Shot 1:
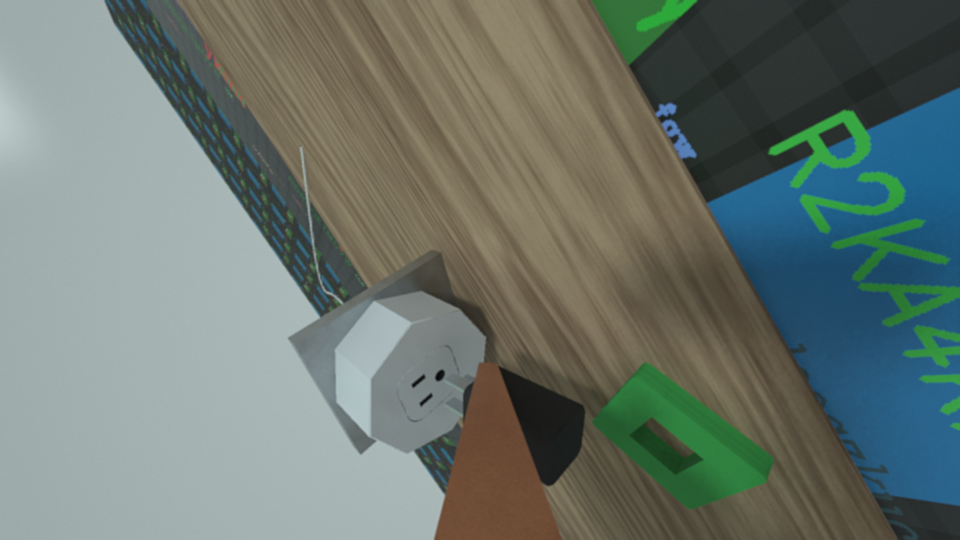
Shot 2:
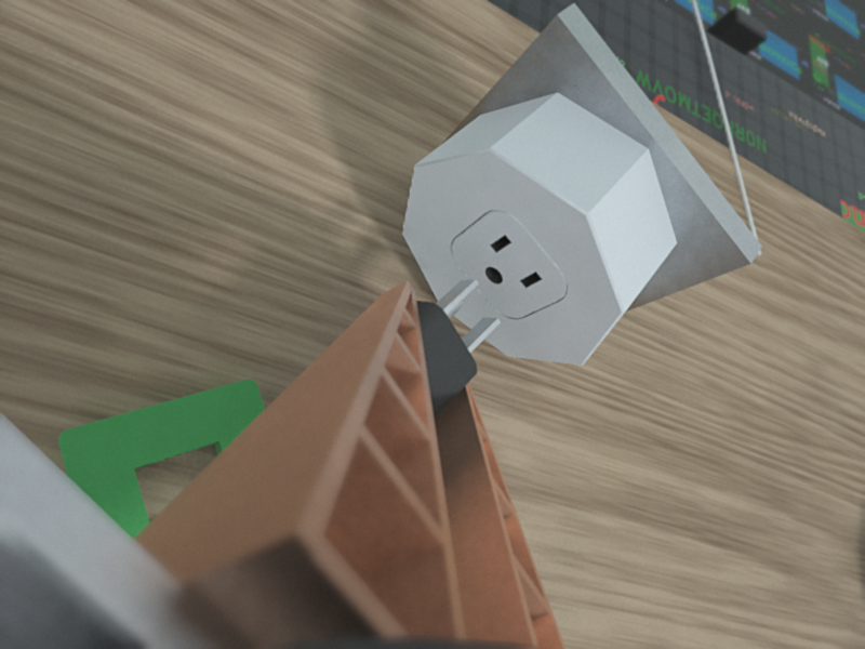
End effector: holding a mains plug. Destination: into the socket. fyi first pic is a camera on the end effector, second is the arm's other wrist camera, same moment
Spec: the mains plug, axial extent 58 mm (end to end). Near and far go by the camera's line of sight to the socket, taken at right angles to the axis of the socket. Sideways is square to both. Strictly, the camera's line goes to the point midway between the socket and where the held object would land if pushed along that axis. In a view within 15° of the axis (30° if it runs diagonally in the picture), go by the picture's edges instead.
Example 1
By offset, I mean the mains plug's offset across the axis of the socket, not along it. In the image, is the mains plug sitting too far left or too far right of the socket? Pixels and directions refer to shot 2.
Left
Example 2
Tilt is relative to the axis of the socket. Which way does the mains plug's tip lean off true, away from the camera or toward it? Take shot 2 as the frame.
Toward
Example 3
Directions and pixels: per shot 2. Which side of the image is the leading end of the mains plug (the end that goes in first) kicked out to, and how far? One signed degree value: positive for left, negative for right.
-1.6°
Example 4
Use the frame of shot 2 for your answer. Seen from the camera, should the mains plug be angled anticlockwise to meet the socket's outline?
Yes
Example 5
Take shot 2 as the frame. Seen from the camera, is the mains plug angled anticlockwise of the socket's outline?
No
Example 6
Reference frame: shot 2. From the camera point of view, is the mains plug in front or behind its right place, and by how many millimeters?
Behind, 7 mm
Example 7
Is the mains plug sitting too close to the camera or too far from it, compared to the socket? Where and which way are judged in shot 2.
Too far
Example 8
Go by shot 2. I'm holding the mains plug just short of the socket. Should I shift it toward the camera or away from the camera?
I should shift it toward the camera.
